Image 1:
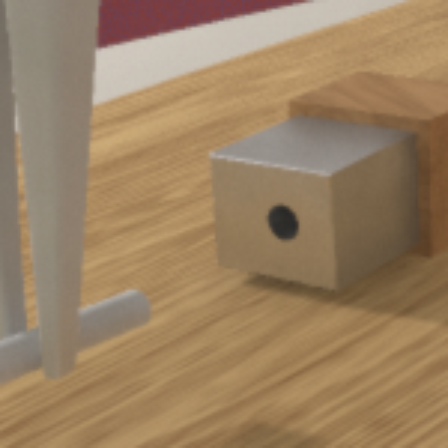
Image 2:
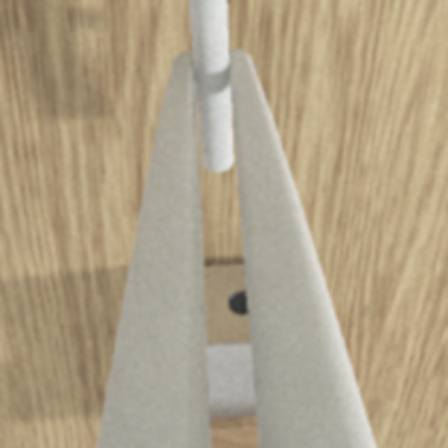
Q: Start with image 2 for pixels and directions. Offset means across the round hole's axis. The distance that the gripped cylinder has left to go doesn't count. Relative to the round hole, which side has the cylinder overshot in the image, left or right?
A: Left
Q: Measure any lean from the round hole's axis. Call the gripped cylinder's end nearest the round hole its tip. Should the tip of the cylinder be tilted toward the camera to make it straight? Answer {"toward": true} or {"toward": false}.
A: {"toward": true}
